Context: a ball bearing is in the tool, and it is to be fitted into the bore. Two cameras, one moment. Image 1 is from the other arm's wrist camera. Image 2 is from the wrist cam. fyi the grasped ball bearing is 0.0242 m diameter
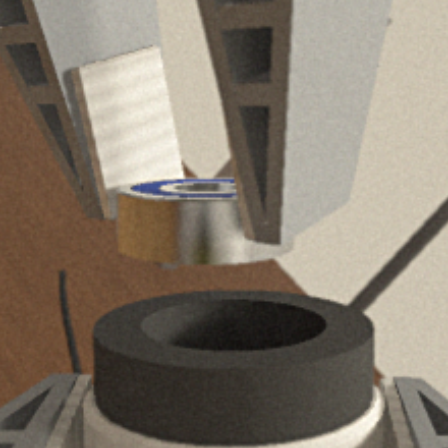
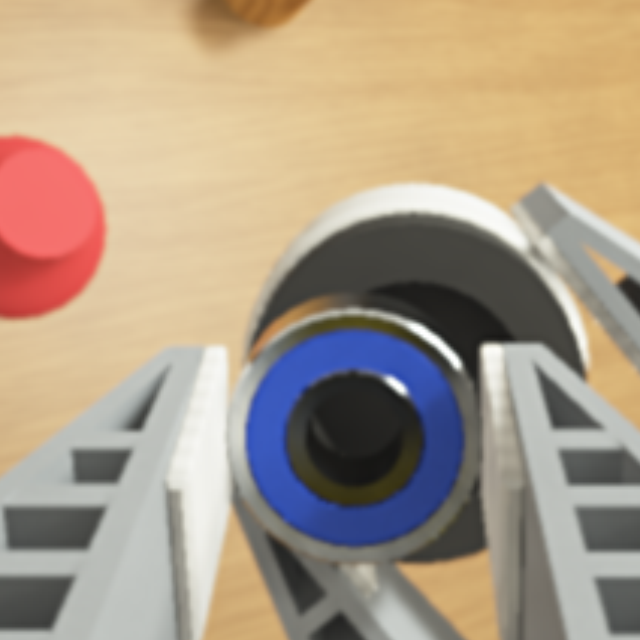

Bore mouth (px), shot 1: [234, 322]
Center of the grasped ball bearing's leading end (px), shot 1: [206, 245]
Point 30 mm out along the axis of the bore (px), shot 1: [233, 96]
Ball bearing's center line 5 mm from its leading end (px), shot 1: [206, 209]
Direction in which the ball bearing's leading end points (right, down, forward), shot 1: [-0.01, 0.99, 0.13]
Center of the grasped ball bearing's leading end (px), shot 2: [356, 412]
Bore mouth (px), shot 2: [414, 395]
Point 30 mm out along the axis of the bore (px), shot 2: [420, 500]
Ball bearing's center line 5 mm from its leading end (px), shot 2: [354, 428]
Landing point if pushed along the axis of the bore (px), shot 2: [359, 385]
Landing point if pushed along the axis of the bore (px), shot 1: [207, 313]

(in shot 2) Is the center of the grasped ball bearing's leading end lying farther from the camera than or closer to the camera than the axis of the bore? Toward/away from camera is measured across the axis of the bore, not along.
Closer

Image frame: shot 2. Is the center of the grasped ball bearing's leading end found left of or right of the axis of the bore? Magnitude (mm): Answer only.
6.0 mm left

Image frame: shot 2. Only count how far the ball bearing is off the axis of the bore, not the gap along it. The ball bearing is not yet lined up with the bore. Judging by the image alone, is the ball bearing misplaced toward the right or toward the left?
Toward the left

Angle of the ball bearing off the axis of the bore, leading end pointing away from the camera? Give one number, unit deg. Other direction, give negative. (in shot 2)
0
